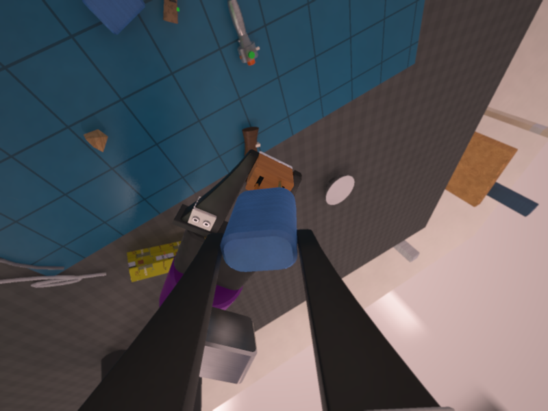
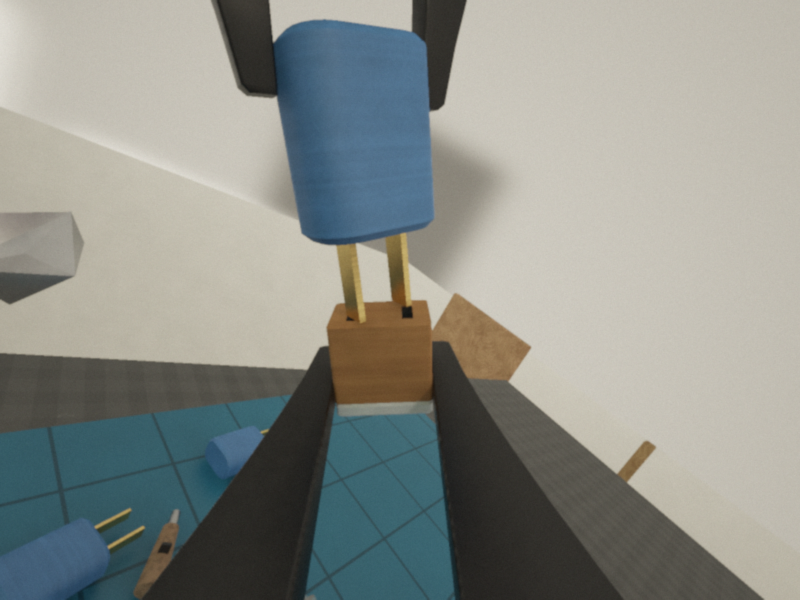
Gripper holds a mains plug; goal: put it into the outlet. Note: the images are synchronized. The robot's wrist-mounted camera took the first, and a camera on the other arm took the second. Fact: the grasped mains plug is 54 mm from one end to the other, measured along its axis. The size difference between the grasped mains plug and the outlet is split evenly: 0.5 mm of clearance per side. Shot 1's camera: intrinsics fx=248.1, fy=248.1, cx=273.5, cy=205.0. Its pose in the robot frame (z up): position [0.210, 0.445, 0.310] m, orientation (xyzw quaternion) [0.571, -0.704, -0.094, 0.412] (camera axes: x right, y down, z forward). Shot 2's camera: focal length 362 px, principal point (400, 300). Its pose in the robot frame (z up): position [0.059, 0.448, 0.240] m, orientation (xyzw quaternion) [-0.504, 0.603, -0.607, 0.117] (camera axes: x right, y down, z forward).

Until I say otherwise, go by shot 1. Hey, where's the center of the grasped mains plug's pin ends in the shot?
(269, 187)

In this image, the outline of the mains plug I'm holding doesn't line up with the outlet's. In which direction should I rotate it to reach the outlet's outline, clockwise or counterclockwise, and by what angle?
Clockwise, 36°.

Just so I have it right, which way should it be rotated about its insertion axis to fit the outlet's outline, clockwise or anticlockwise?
Clockwise

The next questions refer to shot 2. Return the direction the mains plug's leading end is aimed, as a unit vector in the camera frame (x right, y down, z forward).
[0.08, 0.93, 0.36]

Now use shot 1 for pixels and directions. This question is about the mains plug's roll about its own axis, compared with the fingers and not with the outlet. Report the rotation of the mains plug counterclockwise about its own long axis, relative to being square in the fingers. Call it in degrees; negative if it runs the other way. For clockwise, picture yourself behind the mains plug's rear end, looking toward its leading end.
7

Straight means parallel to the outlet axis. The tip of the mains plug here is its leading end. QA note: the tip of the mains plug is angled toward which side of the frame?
Right

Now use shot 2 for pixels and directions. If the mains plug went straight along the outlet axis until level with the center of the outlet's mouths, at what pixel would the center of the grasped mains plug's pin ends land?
(379, 313)

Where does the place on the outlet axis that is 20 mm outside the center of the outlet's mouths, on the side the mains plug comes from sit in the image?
(374, 227)

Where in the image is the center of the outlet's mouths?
(380, 313)

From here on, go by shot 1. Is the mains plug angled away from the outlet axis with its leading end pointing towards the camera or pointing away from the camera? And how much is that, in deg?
1° away

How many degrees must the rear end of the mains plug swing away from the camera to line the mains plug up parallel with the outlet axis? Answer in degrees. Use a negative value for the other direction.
1

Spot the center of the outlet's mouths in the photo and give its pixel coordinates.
(269, 186)

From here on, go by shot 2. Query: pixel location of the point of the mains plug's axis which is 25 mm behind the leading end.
(367, 202)

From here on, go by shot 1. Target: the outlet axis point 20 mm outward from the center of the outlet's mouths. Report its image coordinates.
(268, 206)

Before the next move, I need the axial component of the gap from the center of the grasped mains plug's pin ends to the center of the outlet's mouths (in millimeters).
0

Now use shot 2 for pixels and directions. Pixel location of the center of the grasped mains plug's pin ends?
(379, 311)

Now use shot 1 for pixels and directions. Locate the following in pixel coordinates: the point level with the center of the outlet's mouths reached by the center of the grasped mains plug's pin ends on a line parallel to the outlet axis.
(269, 186)

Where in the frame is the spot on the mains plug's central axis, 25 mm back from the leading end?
(265, 212)

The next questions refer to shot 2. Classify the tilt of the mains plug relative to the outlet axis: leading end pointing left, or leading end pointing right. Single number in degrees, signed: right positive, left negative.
2
